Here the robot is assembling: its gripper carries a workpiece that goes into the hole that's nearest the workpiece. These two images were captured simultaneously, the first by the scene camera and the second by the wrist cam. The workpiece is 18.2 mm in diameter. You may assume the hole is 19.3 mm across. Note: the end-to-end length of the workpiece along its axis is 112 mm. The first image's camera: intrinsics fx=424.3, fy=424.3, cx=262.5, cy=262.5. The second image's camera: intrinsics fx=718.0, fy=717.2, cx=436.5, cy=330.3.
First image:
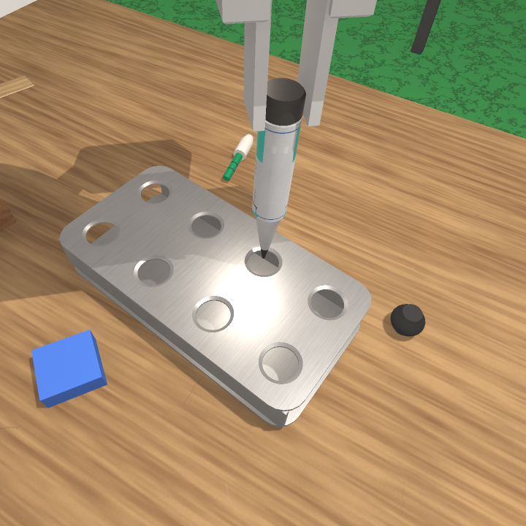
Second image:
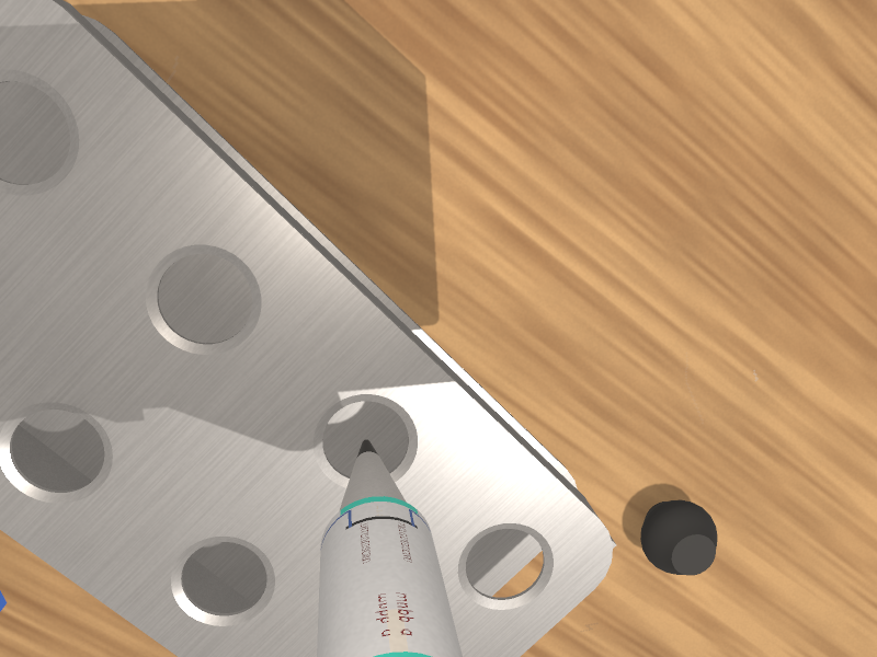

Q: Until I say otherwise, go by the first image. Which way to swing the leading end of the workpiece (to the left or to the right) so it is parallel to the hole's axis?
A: right
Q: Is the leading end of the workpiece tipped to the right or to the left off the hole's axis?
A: left
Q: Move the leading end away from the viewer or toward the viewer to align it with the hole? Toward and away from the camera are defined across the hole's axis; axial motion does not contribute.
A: toward
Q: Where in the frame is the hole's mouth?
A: (263, 261)
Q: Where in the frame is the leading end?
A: (263, 257)
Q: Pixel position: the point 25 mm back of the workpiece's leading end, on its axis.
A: (266, 230)
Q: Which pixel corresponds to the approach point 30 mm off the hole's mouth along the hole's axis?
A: (265, 229)
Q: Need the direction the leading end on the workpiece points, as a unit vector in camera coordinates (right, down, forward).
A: [-0.07, 0.59, 0.81]
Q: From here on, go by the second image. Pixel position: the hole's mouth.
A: (366, 443)
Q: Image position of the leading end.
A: (366, 443)
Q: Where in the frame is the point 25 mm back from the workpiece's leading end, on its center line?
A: (371, 496)
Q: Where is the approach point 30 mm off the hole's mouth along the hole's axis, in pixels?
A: (368, 508)
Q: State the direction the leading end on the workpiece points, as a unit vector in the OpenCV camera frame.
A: [-0.14, -0.25, 0.96]
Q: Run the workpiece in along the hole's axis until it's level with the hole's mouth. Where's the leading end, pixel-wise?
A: (366, 439)
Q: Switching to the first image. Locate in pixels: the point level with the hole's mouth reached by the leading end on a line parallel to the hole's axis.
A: (263, 259)
